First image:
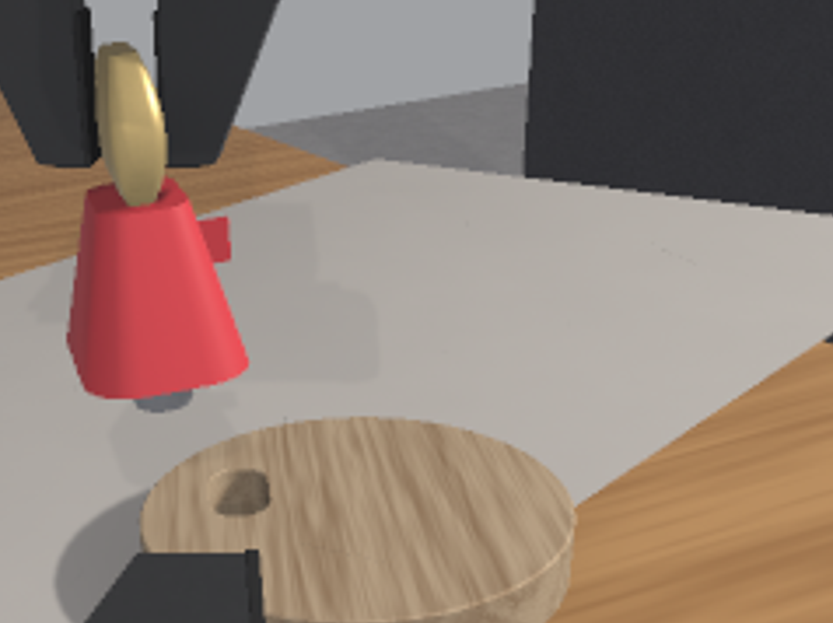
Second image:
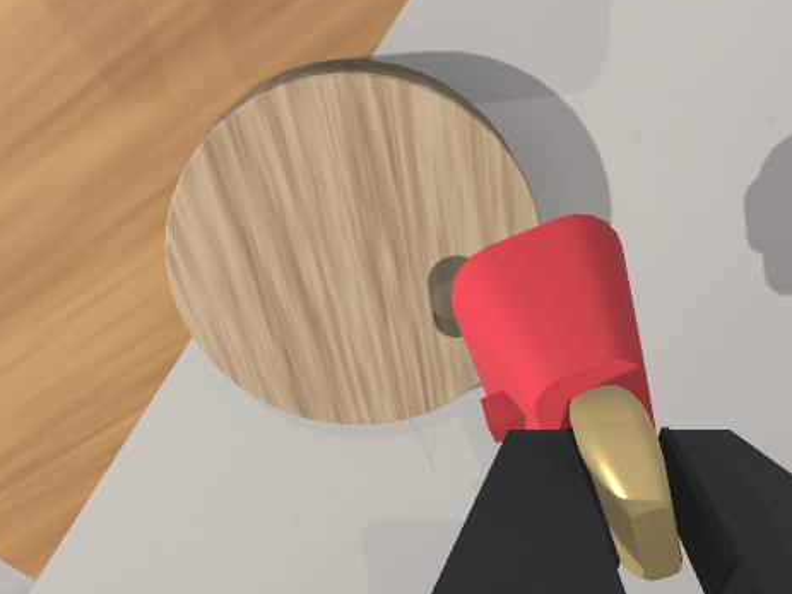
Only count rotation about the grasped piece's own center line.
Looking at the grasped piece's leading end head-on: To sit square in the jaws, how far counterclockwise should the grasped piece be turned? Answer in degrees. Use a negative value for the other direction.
22
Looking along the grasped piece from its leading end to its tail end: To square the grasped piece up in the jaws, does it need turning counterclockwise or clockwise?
counterclockwise
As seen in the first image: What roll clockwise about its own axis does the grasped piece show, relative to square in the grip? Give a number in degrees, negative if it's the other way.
-22
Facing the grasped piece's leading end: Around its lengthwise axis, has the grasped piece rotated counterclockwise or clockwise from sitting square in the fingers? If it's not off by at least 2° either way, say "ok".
clockwise
